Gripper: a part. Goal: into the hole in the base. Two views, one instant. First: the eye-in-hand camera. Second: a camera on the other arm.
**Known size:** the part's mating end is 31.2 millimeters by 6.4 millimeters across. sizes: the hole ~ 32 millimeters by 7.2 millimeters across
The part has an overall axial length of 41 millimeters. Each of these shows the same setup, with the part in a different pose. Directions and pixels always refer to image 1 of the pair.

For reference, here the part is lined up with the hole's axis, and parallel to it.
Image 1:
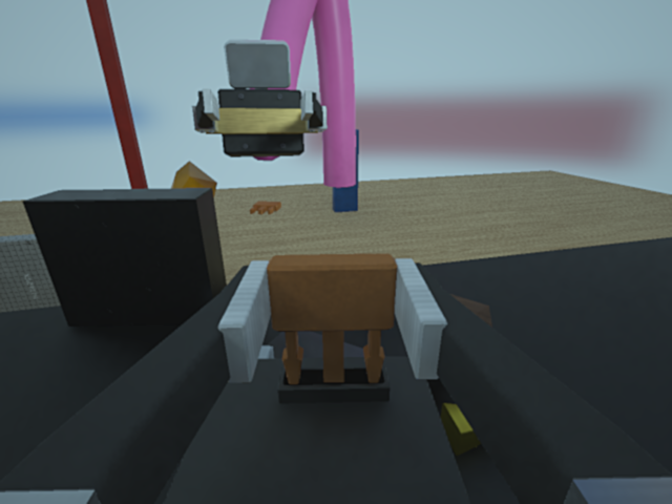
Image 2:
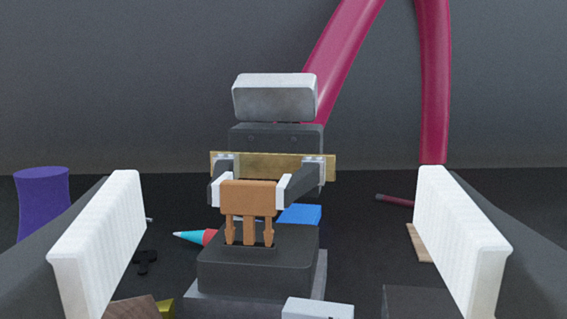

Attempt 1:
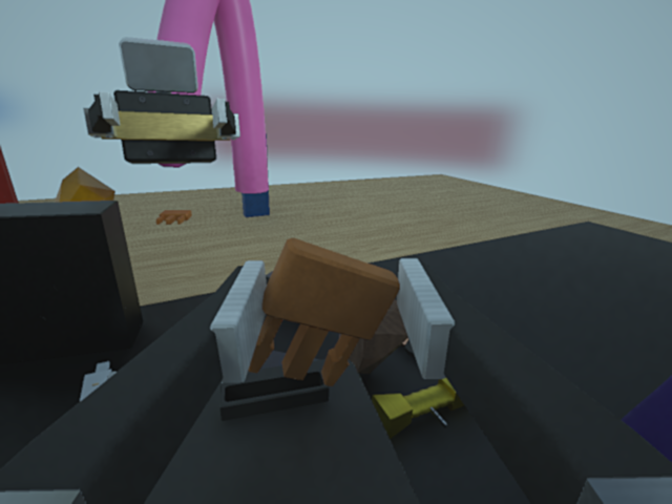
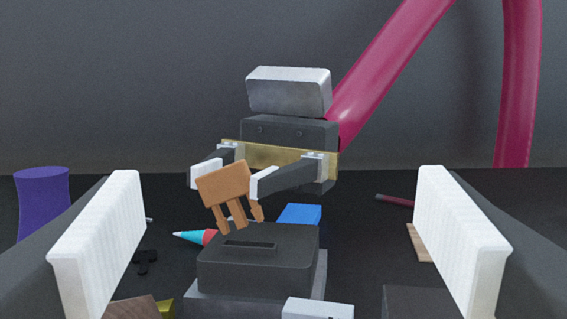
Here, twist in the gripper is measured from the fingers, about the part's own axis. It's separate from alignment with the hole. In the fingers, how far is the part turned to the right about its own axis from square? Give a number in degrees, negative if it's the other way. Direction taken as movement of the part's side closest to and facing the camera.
14
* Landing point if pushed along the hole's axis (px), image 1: (292, 394)
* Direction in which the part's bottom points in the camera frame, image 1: [-0.42, 0.86, 0.30]
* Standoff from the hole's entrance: 9.1 mm

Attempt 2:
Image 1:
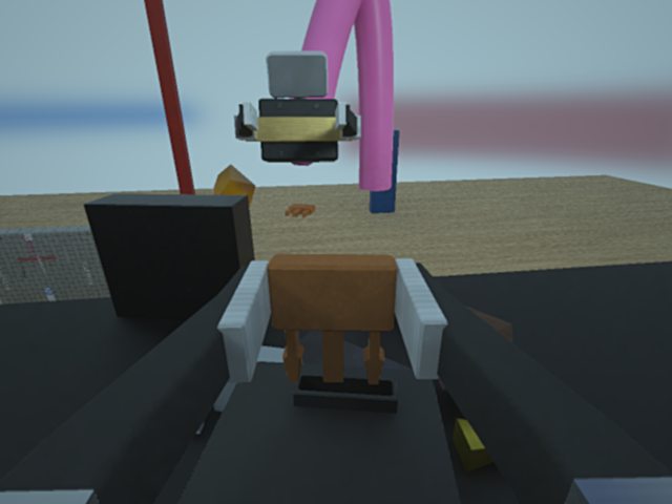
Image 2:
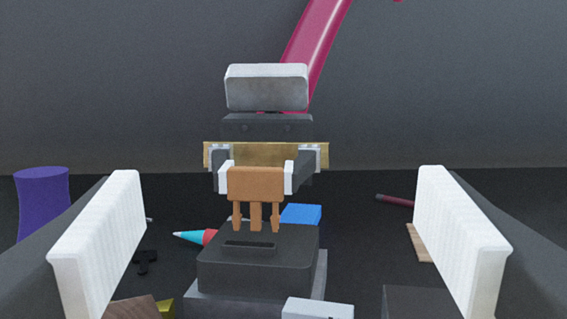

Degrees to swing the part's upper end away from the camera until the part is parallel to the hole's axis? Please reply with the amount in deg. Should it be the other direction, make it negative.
0

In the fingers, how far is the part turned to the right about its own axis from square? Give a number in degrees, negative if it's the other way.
-3
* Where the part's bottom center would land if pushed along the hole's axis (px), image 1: (334, 395)
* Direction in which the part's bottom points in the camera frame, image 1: [0.01, 0.92, 0.39]
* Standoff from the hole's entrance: 7.9 mm

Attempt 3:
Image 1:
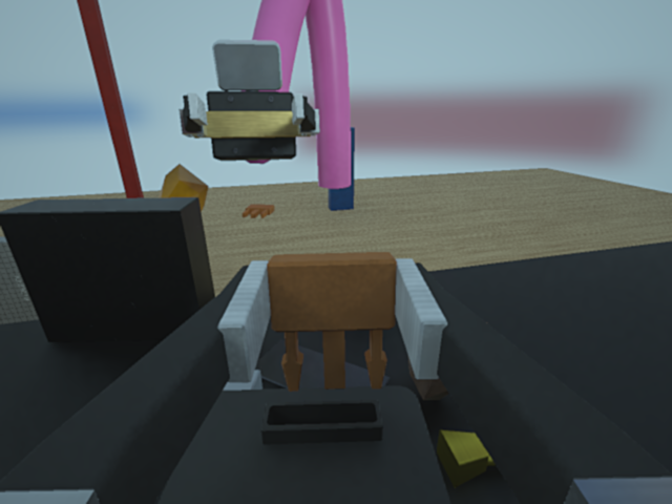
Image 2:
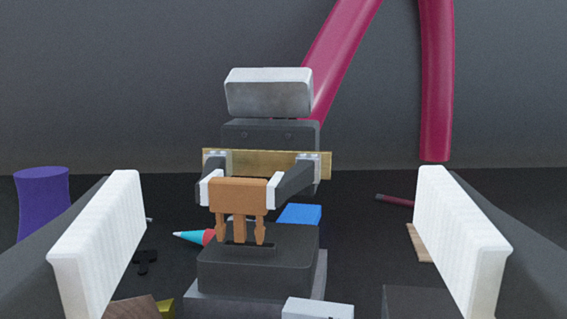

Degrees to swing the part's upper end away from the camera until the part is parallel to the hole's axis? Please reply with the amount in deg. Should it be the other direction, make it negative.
-8

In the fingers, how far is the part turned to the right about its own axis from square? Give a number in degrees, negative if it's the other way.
0
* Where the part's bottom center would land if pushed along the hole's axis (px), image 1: (335, 395)
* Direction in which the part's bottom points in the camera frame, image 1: [0.02, 0.96, 0.27]
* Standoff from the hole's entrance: 4.8 mm

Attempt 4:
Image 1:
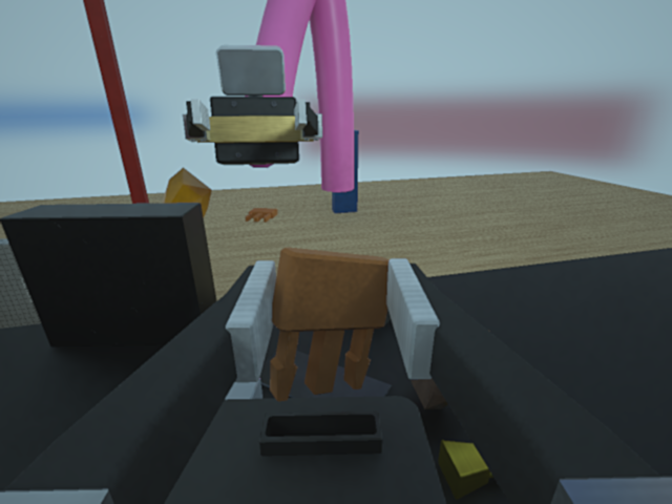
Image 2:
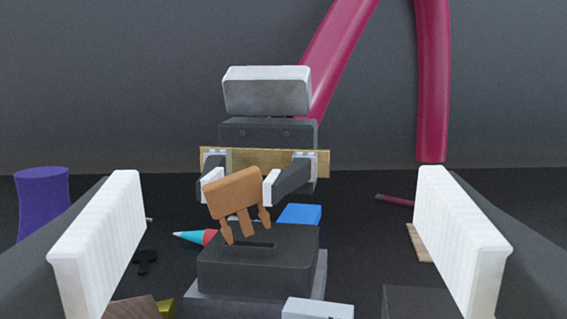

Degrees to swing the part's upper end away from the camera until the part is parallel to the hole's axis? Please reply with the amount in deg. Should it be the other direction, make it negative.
-14

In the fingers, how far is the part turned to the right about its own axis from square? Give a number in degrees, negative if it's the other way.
30
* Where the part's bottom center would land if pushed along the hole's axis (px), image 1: (318, 411)
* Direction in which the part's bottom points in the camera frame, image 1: [-0.18, 0.97, 0.14]
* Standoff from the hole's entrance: 8.8 mm

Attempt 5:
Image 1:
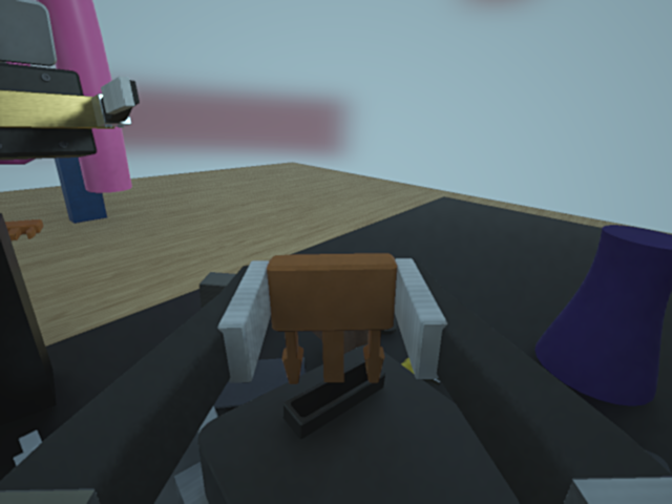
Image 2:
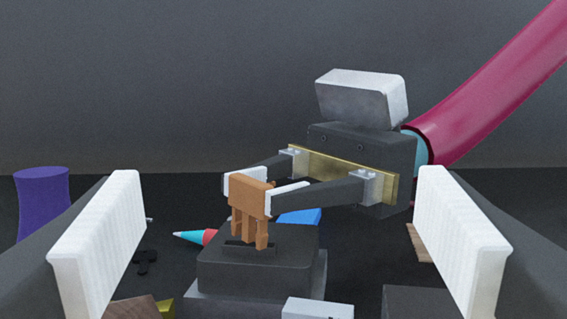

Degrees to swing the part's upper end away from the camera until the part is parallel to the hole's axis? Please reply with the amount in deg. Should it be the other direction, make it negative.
0

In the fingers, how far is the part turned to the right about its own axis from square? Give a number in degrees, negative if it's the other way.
0
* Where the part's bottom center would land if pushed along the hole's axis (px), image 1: (333, 382)
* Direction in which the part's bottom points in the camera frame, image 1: [0.01, 0.92, 0.39]
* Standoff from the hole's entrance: 2.8 mm
